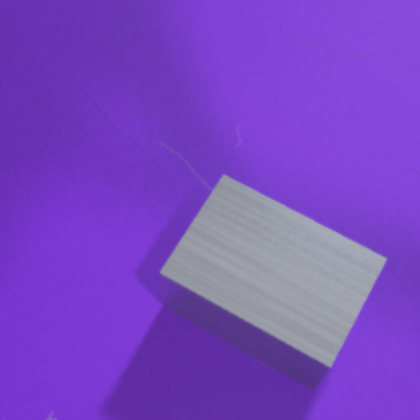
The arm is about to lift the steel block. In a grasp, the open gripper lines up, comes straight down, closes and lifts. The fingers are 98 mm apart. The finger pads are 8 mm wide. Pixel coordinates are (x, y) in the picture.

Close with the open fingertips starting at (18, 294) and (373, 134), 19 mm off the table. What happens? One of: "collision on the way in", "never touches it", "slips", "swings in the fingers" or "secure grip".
slips
